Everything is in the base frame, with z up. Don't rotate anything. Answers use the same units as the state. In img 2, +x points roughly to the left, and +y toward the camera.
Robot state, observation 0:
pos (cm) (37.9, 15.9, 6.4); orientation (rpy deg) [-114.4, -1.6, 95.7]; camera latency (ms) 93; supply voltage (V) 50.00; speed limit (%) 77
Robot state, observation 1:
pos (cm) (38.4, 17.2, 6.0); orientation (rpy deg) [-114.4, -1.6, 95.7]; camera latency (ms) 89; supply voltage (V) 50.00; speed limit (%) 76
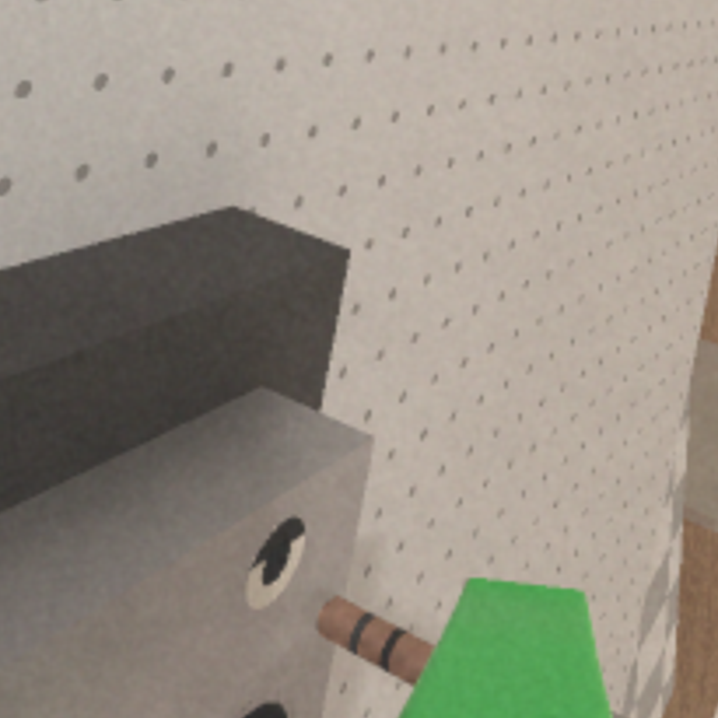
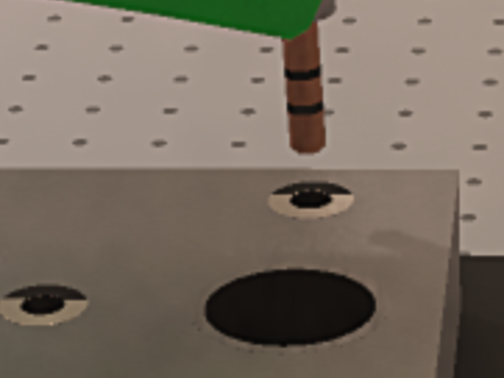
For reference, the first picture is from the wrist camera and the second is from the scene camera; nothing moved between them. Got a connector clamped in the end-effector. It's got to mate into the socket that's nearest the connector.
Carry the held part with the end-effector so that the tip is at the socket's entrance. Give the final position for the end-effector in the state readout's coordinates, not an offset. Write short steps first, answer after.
Now at (38.4, 17.2, 6.0)
Move by (0.0, -0.2, -0.6)
x: 38.4 + 0.0 = 38.4
y: 17.2 - 0.2 = 17.0
z: 6.0 - 0.6 = 5.4
Answer: (38.4, 17.0, 5.4)
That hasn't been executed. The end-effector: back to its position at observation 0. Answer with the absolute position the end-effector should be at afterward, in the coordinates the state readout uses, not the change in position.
(37.9, 15.9, 6.4)
